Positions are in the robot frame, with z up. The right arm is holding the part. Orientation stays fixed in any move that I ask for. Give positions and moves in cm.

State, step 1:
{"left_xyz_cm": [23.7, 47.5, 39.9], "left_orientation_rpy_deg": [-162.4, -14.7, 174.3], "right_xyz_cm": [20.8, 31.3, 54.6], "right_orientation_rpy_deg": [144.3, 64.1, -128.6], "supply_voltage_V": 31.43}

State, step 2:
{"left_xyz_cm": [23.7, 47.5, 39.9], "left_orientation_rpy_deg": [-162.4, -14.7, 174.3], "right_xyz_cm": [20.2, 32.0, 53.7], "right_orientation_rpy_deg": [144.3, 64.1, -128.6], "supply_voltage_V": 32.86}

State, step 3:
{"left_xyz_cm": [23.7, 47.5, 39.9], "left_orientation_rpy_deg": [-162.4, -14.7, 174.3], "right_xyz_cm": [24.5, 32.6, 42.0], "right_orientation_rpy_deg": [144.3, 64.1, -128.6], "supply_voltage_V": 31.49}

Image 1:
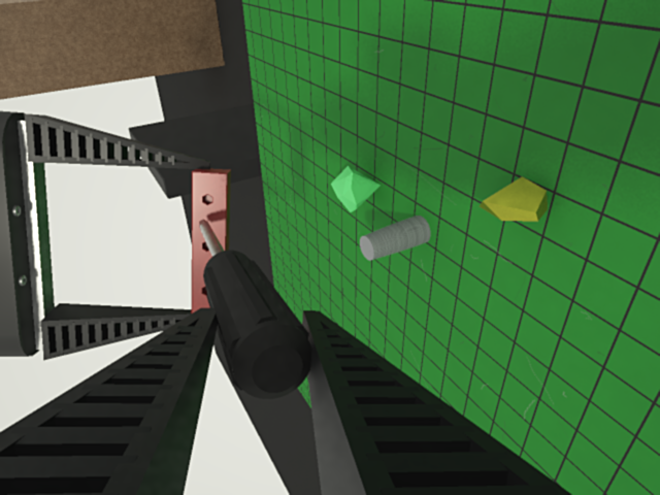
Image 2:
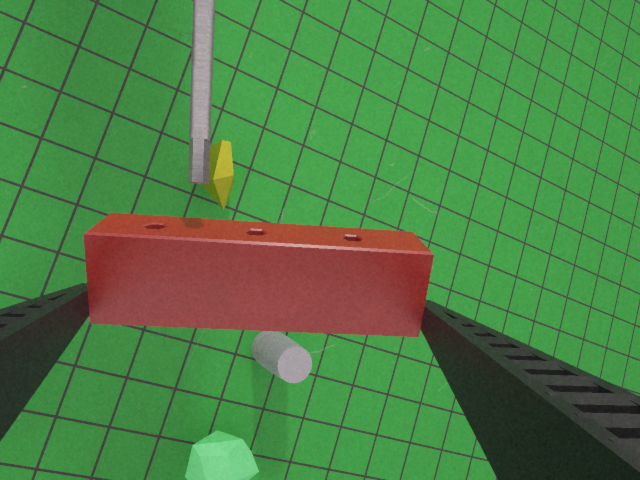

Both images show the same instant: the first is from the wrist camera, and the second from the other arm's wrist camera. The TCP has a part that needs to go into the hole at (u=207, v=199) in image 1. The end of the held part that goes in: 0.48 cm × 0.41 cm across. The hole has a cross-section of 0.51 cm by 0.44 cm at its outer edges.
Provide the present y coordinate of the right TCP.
32.6 cm
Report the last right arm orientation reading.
[144.3, 64.1, -128.6]
